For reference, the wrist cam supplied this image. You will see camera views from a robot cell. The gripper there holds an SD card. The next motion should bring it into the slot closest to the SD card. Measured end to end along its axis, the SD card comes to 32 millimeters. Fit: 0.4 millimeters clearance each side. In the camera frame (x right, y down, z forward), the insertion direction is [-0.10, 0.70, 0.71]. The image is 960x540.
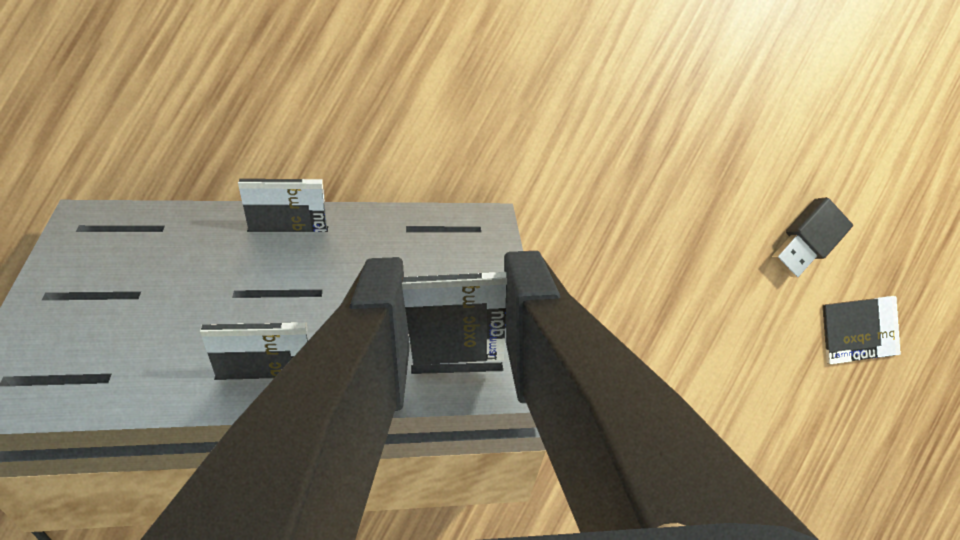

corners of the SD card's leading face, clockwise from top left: x=413, y=359, x=503, y=354, x=504, y=360, x=413, y=365
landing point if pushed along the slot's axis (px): x=457, y=368

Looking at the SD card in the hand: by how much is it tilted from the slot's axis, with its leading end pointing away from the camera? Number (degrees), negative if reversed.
+1

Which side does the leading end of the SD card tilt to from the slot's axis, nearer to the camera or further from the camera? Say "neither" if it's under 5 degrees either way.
neither
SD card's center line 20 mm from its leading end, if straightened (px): x=464, y=310

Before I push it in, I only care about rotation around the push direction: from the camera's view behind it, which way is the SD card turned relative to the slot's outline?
Clockwise

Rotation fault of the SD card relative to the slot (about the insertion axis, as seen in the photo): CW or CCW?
CW
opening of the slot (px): x=457, y=368

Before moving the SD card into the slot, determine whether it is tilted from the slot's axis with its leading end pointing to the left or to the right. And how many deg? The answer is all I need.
6 degrees right

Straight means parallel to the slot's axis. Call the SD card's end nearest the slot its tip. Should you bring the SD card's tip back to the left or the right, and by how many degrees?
The left, 6°
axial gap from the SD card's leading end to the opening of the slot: 3.7 mm
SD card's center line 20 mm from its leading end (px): x=456, y=311
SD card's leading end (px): x=458, y=359
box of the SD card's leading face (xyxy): [413, 354, 504, 365]
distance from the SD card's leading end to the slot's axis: 0.0 mm
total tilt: 6 degrees
